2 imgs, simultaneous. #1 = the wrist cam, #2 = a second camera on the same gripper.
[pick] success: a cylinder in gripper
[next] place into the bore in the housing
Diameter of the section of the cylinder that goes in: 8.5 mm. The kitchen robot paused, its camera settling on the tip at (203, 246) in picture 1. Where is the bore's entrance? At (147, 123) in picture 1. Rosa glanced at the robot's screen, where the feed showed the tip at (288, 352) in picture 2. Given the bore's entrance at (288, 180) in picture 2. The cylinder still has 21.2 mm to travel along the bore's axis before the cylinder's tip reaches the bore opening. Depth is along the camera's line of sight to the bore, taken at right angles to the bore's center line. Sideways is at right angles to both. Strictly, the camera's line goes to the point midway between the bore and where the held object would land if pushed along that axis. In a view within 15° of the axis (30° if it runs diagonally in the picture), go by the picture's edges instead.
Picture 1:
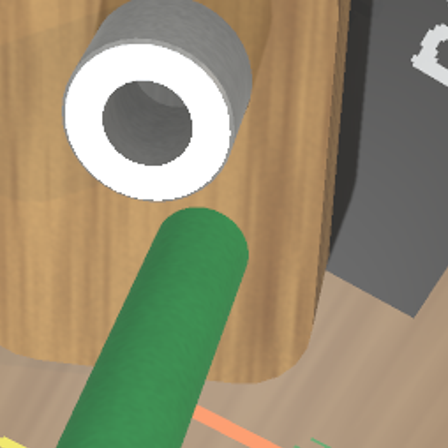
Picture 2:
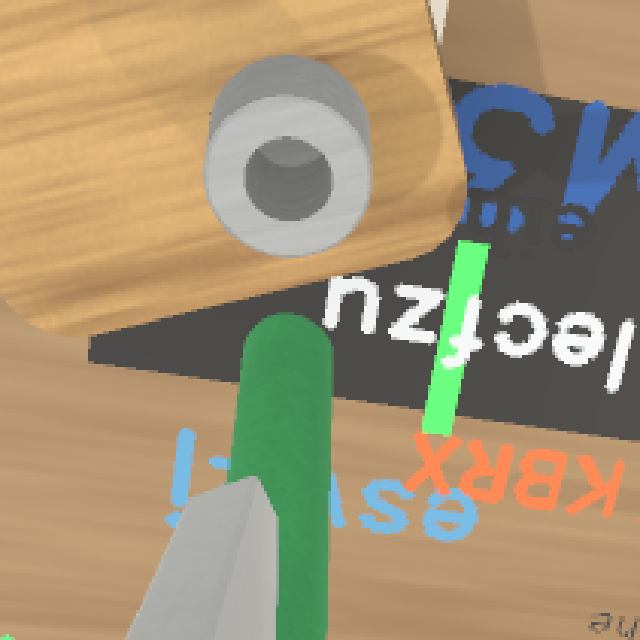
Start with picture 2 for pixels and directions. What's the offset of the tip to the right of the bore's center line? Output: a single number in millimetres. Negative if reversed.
0.8

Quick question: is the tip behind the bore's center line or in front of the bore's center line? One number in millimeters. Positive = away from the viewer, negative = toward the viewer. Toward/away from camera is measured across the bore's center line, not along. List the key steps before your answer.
Picture 2: tip at (288, 352), bore at (288, 180)
Picture 1: tip at (203, 246), bore at (147, 123)
Let g be the gap along the axis, d the offset away from picture 2's camera, and s the offset to the right in picture 2
s ≈ 0.8 mm
In picture 2 it looks 16.0 mm out along the axis: 0.35 g + 0.94 d - 0.01 s = 16.0
In picture 1 it looks 7.7 mm out along the axis: 0.41 g - 0.04 d - 0.91 s = 7.7
Solving: g = 21.4 mm, d = 9.0 mm
Answer: 9.0

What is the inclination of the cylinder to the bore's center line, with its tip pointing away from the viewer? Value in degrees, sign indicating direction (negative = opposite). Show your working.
If it were straight, the cylinder would be seen about 26° from end-on
It's seen about 24° from end-on
Its rear end leans 26 - 24 = 2° toward the viewer, so its tip points away from the viewer
Answer: 2
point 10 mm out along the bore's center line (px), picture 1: (128, 163)
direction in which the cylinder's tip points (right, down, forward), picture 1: [0.05, -0.55, 0.83]
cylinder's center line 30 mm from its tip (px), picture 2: (277, 504)
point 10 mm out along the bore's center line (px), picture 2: (286, 216)
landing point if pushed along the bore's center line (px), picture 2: (291, 263)
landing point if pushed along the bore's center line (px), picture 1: (235, 155)
